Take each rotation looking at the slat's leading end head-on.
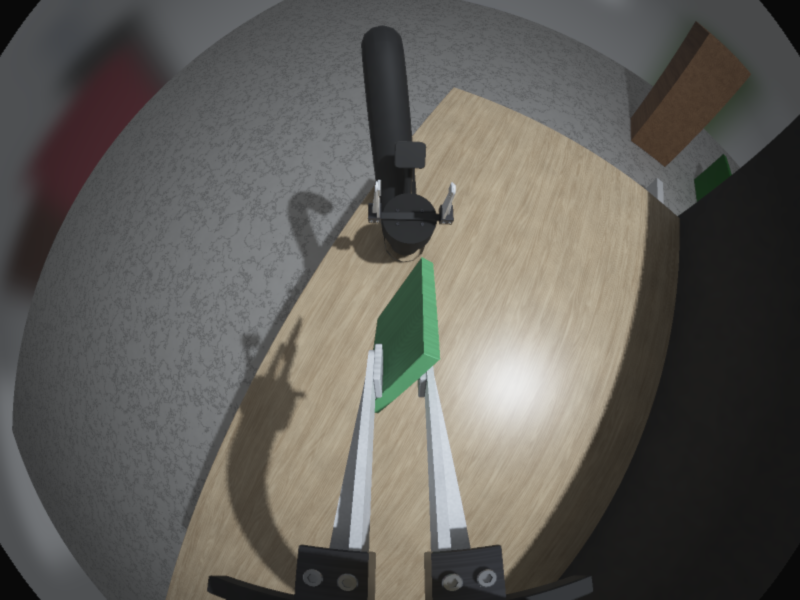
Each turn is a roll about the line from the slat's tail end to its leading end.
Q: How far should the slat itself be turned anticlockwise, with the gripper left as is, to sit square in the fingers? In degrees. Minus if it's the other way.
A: -29
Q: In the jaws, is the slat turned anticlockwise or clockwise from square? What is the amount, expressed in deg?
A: 29 degrees anticlockwise
